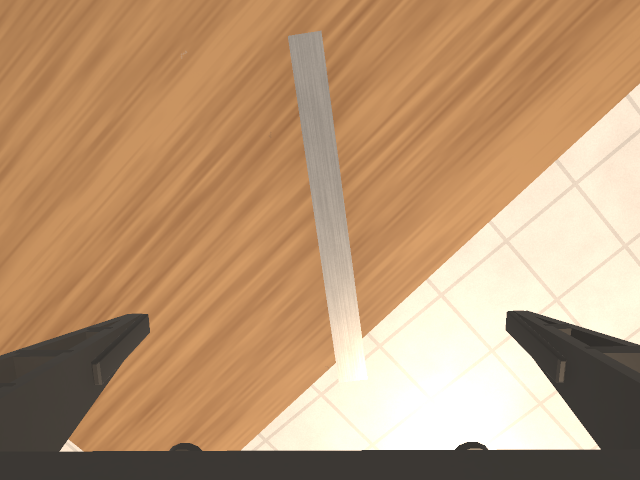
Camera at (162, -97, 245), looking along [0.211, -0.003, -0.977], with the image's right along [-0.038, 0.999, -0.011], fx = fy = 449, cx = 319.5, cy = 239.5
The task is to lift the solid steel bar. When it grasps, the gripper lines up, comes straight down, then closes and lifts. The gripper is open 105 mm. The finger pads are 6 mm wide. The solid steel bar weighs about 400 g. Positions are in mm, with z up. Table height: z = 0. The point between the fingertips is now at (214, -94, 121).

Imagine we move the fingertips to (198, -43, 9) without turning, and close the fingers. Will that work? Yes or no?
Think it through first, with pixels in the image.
Open fingertips: (324, 217) and (522, 215)
Their height above the table: 9 mm
Way in: a finger hits the solid steel bar at (321, 224).
Answer: No

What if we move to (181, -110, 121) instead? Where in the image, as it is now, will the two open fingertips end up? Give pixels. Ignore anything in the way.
(90, 213) and (464, 209)

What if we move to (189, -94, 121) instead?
(147, 241) and (517, 237)
